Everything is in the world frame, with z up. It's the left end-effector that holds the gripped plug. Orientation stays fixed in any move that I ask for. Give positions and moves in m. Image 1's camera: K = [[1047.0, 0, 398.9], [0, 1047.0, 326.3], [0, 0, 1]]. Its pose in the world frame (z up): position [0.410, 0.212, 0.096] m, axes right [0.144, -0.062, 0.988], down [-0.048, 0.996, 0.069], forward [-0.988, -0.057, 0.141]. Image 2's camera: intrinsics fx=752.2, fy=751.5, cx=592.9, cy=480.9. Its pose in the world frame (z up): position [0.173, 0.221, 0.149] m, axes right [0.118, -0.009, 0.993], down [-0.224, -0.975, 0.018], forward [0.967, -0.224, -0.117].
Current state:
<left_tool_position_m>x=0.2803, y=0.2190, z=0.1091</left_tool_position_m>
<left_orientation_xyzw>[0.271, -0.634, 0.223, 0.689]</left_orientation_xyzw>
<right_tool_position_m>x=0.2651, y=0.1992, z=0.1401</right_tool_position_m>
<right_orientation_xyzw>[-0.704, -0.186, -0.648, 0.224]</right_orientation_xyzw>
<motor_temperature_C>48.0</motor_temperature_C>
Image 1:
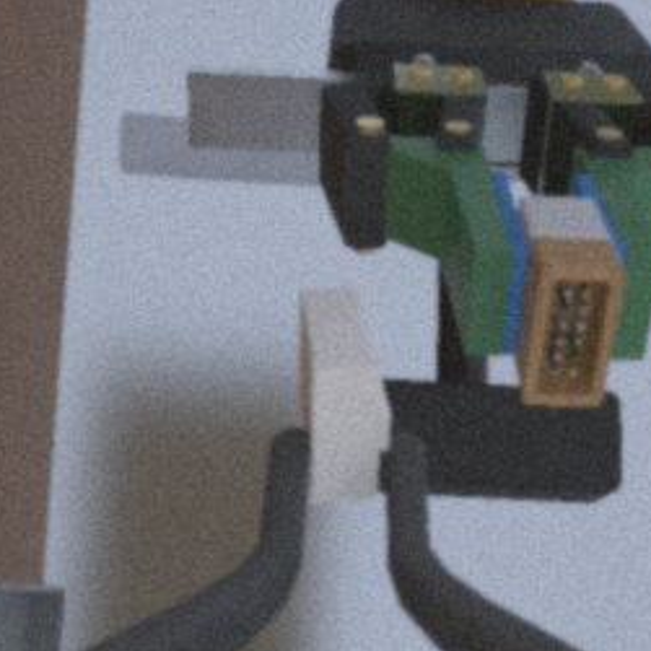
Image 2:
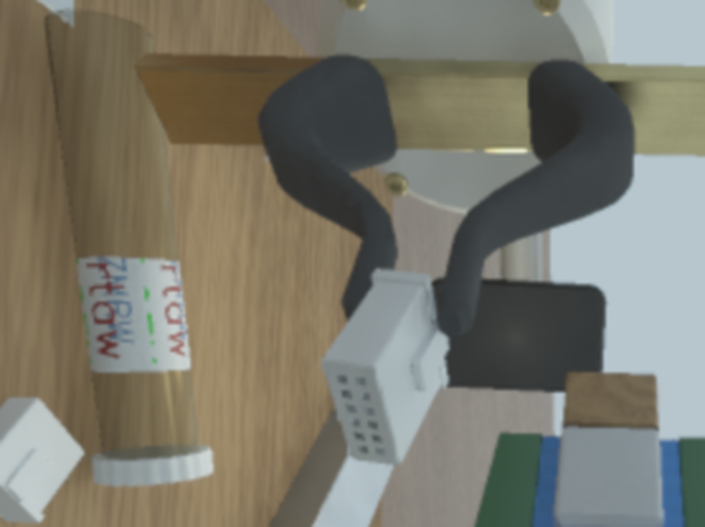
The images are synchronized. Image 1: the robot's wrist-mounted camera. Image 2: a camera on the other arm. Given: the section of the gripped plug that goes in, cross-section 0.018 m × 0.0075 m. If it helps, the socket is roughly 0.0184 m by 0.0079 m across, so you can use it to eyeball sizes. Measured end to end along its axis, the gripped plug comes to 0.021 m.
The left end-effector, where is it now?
x=0.2803, y=0.2190, z=0.1091
